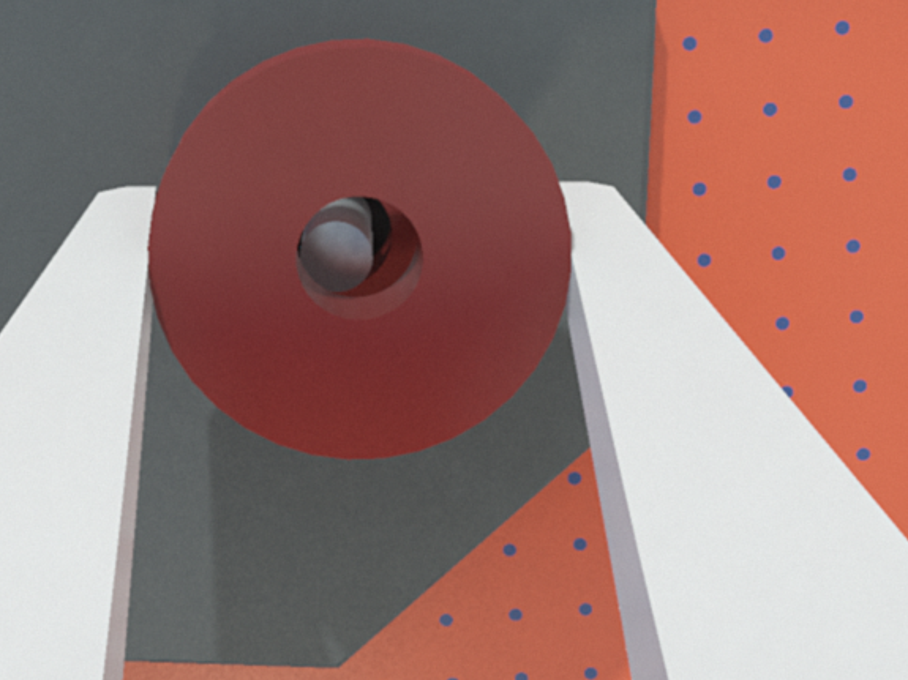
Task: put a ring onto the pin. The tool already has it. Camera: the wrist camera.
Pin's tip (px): [336, 257]
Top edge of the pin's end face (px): [336, 221]
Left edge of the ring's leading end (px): [155, 238]
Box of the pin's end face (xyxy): [299, 221, 372, 291]
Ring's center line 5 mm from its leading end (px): [358, 251]
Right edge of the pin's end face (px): [372, 257]
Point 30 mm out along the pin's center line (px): [330, 348]
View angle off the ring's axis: 14°
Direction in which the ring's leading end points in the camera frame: [0.01, -0.17, 0.99]
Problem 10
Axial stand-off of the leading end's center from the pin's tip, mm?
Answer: Hard to tell from nearly end-on: about 1 to 17 mm. A side view would settle it.
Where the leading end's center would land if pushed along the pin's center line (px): [356, 228]
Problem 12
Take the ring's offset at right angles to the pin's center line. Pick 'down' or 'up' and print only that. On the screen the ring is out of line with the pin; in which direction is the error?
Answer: up
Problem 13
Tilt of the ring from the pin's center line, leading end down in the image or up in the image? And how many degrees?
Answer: 0°
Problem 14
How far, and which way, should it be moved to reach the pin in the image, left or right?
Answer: 2.1 mm left
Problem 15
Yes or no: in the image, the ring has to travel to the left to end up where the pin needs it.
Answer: Yes
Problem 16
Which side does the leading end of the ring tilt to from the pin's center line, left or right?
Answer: Left
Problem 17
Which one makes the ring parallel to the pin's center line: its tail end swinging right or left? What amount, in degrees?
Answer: Left, 3°
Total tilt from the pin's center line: 3°
